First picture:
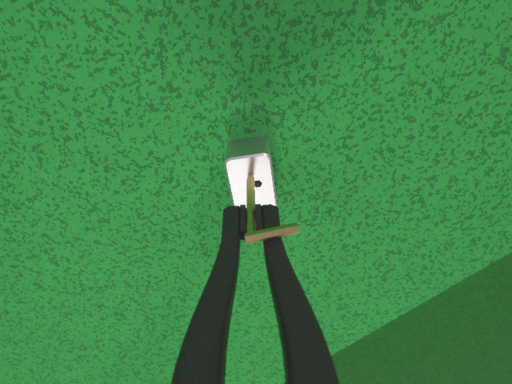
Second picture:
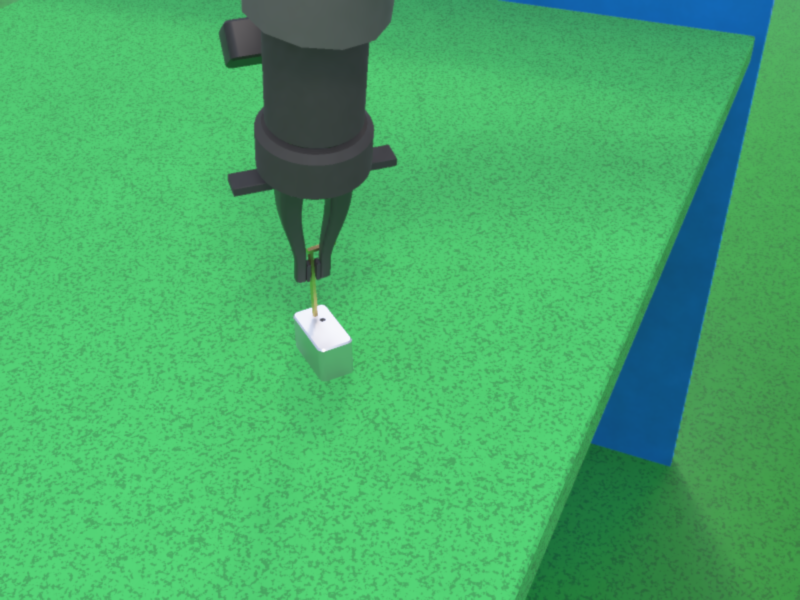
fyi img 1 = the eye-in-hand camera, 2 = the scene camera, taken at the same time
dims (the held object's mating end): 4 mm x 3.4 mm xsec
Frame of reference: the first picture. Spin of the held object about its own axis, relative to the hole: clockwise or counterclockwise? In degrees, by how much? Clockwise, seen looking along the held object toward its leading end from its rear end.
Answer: Hard to tell from this view: probably between 7 deg clockwise and 26 deg counterclockwise. I'd look again from closer, or from another side.
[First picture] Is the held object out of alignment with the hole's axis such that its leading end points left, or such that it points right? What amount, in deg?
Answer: 0 deg
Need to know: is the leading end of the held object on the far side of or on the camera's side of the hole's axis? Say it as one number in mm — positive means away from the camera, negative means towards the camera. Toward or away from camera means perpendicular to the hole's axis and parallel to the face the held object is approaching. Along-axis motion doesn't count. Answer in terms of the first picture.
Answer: -4
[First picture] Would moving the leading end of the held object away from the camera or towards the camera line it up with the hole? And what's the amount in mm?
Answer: away, 4 mm
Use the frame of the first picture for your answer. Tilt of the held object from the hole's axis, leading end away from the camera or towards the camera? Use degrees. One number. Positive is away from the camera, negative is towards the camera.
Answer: 1
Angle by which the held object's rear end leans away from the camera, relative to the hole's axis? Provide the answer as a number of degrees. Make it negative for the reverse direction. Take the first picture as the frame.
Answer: -1
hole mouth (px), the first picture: (257, 183)
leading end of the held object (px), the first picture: (250, 178)
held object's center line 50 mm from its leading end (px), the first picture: (251, 241)
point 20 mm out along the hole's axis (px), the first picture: (258, 205)
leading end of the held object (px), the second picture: (315, 315)
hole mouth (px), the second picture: (322, 319)
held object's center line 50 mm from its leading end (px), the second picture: (310, 247)
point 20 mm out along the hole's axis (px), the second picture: (320, 293)
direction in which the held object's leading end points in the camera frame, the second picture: [0.01, 0.82, 0.57]
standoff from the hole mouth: 1 mm
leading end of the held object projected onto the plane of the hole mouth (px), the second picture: (315, 317)
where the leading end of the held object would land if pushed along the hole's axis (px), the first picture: (250, 176)
